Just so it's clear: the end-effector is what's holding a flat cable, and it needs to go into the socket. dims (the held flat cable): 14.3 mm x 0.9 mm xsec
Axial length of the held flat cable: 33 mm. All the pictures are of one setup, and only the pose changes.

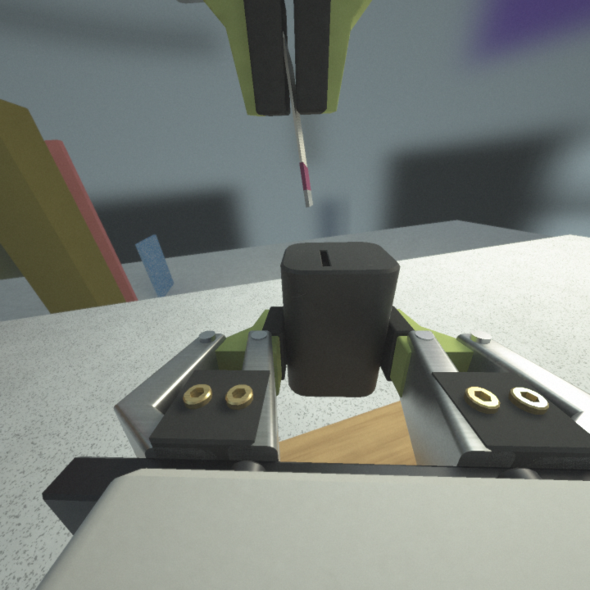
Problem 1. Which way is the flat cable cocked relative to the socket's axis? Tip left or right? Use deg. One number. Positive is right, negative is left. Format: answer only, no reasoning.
+9
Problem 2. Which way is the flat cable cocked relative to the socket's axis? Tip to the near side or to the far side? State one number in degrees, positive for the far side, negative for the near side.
-4
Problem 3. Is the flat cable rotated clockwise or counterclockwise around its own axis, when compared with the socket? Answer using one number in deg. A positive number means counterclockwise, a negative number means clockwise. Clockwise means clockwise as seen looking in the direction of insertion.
-5
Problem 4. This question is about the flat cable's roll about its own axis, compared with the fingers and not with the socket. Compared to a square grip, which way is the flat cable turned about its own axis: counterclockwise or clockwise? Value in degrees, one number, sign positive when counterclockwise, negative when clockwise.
-5
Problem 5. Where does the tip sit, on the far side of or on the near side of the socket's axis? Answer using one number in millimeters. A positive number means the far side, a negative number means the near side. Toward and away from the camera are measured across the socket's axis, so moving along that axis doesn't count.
+2.2

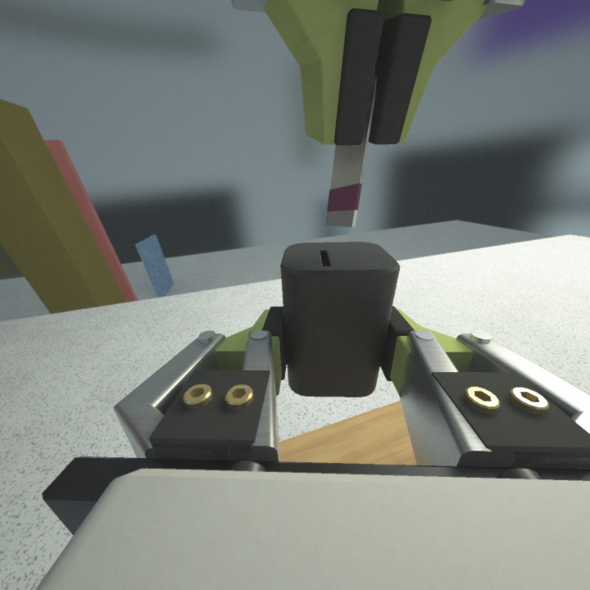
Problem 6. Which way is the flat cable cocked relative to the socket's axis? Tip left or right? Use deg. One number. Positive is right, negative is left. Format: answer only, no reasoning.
-5
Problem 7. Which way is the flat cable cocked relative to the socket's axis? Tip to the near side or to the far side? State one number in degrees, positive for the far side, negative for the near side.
-11
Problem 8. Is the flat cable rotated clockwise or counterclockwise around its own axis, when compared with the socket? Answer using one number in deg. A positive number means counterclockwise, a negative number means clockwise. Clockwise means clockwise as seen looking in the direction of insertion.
+24
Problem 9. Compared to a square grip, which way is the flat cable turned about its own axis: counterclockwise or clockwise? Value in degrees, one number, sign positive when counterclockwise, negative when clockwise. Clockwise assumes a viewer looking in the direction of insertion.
+9

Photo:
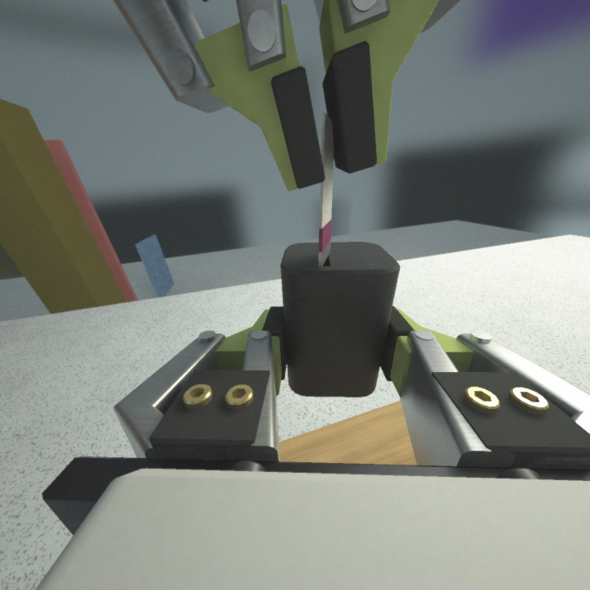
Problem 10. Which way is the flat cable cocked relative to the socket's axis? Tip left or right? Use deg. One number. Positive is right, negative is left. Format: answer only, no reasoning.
0
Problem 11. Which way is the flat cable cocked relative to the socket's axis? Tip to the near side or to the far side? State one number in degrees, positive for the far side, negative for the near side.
0
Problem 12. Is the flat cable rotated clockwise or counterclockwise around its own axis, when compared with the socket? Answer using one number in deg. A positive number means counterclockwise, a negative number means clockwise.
-14
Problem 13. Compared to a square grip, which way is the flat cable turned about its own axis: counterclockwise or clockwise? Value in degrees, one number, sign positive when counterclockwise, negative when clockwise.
-15
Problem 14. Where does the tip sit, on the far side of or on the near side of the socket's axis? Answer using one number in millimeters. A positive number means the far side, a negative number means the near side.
-1.7

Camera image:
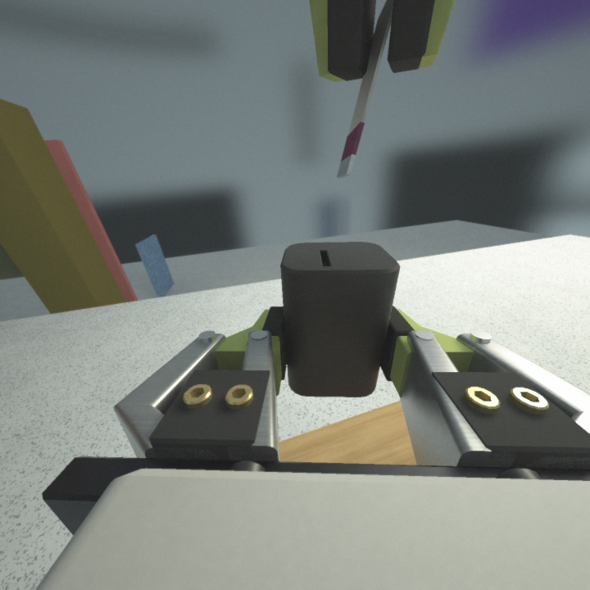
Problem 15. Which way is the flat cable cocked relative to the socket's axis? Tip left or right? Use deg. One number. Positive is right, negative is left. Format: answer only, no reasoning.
-13
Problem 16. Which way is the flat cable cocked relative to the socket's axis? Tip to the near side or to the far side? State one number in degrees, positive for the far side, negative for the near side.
-5
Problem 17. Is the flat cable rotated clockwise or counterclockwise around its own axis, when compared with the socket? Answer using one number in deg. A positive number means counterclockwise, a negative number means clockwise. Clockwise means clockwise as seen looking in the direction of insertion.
+2
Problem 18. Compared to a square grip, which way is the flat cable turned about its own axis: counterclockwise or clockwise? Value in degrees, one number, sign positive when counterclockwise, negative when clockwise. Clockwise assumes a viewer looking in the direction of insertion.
+22
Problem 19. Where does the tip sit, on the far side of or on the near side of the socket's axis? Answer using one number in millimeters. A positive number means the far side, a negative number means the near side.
+1.9

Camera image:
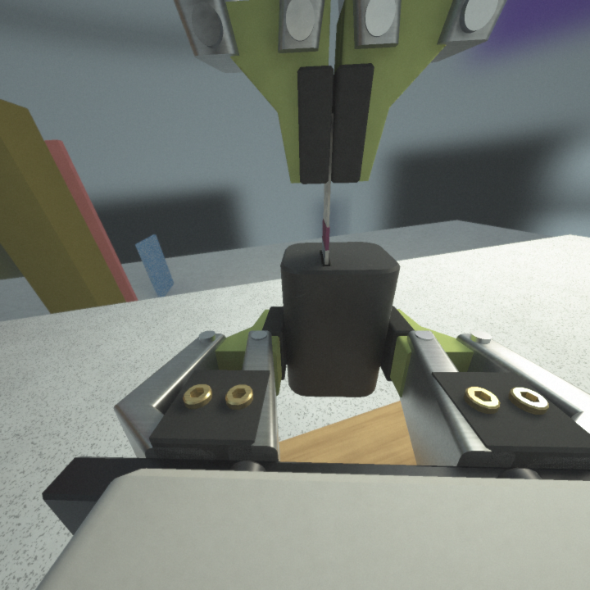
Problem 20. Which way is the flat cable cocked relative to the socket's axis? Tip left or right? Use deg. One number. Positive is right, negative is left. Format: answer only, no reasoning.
0
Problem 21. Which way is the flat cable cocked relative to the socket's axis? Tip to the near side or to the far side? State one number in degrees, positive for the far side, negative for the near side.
0
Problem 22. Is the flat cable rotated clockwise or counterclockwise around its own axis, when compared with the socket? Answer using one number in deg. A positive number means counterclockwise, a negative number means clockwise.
0
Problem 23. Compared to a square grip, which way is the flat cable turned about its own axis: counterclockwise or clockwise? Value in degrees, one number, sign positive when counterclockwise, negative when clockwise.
0
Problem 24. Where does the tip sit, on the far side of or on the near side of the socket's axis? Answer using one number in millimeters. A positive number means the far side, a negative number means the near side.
0.0

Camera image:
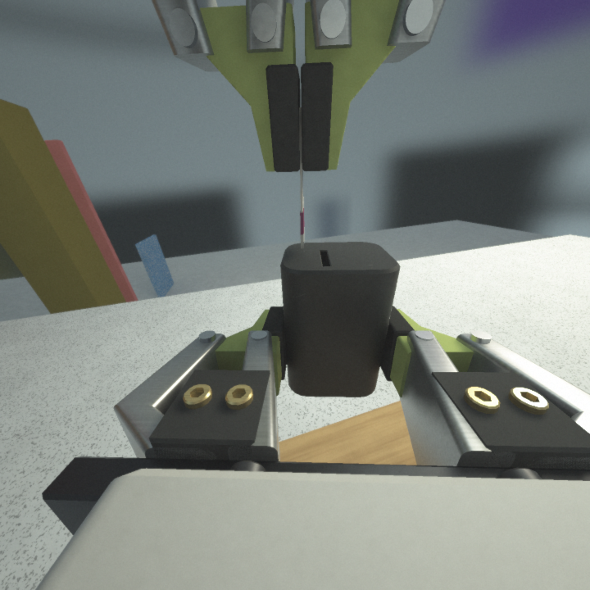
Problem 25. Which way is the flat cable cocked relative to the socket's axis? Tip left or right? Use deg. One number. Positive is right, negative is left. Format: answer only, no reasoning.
0
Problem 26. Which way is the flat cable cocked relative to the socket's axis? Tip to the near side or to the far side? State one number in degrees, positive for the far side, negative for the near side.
0
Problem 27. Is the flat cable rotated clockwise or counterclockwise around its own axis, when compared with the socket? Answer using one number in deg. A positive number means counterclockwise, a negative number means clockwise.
0
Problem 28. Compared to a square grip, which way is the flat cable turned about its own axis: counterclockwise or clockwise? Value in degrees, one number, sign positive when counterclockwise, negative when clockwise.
0
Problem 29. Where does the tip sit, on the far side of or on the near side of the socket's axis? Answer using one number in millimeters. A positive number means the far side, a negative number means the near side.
+6.7

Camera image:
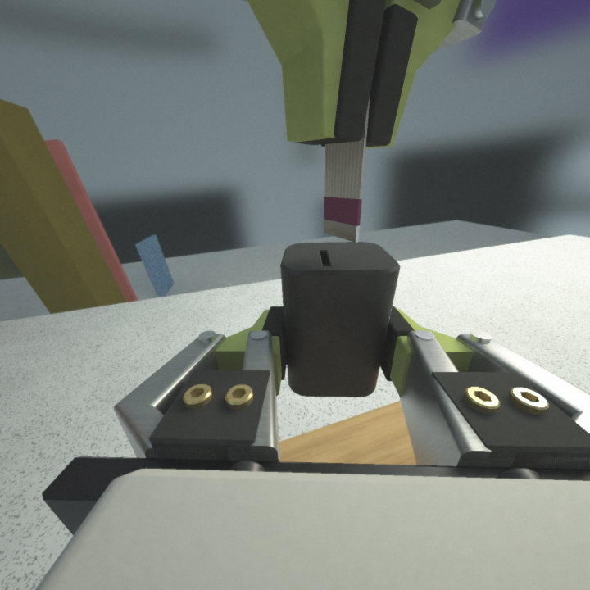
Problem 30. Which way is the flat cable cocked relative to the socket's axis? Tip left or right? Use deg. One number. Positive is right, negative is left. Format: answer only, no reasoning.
+1
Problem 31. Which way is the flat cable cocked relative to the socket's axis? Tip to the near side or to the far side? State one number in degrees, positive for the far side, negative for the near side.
0
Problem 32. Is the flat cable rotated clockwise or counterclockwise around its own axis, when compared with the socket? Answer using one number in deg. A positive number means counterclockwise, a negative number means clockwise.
+30
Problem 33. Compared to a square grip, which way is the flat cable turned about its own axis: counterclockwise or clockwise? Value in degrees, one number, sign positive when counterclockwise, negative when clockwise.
0
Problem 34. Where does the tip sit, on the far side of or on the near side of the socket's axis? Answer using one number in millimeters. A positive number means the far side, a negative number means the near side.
-2.0

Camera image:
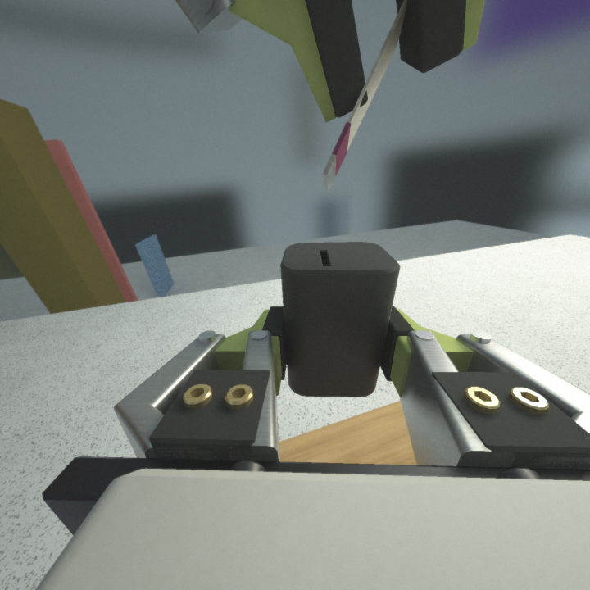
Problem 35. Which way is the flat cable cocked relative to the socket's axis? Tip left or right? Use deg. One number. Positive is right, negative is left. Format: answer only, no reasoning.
-26
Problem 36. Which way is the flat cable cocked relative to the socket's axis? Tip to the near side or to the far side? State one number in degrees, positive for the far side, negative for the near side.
-15
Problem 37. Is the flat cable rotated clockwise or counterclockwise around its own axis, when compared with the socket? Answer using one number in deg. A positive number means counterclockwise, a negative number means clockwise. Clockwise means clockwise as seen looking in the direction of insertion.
-10
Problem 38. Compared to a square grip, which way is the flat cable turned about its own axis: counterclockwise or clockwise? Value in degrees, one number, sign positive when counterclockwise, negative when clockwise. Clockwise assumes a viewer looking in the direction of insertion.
+14
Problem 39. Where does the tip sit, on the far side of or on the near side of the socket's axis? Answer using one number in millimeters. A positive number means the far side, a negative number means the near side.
-6.2
